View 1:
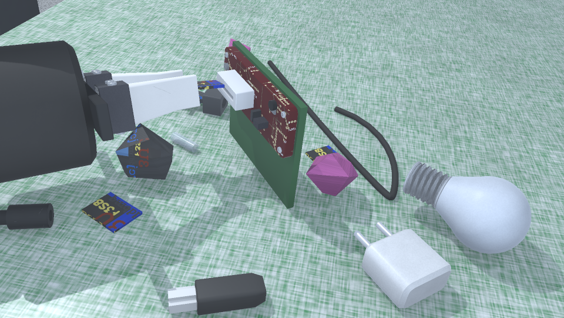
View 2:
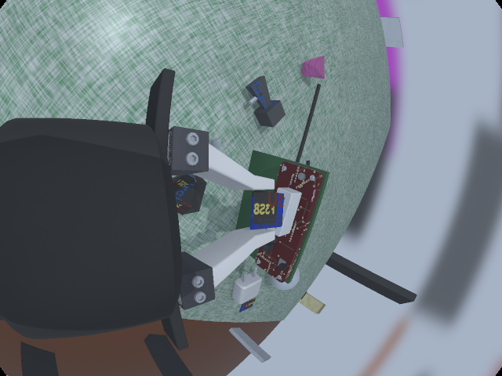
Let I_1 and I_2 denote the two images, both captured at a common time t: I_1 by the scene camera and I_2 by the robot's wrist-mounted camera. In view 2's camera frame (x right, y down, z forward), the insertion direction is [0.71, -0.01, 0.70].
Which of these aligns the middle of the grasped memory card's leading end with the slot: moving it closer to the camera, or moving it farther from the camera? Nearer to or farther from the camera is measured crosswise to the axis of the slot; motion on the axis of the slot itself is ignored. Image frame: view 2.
farther
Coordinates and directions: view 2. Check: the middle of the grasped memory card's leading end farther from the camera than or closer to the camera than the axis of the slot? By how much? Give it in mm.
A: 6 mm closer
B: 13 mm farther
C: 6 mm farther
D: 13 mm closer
A
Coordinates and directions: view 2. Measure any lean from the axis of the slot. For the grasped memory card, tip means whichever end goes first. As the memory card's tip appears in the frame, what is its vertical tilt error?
Tip tilted down
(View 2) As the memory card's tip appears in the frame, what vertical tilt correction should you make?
Tip tilted up
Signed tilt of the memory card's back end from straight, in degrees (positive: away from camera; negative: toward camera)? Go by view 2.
-4°
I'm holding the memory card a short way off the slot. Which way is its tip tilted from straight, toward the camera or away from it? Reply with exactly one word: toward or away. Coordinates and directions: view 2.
away
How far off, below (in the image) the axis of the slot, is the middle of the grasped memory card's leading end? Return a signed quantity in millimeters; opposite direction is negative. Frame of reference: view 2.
-1
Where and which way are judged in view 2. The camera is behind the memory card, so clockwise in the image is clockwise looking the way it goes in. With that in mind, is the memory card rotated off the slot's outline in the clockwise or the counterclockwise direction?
It's rotated off in the counterclockwise direction.
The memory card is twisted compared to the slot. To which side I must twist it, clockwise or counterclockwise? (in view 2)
Clockwise
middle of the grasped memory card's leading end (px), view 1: [220, 83]
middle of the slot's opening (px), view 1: [225, 90]
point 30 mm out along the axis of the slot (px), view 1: [185, 97]
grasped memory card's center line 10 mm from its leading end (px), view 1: [206, 84]
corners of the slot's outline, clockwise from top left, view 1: [219, 80], [233, 96], [232, 101], [219, 85]
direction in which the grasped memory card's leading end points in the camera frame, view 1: [0.93, -0.14, 0.35]
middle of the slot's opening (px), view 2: [278, 212]
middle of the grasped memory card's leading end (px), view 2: [282, 210]
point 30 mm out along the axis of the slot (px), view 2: [249, 217]
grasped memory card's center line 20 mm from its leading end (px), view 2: [264, 209]
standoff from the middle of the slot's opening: 3 mm
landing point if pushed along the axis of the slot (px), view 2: [284, 209]
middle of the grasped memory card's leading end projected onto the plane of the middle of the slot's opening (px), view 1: [223, 83]
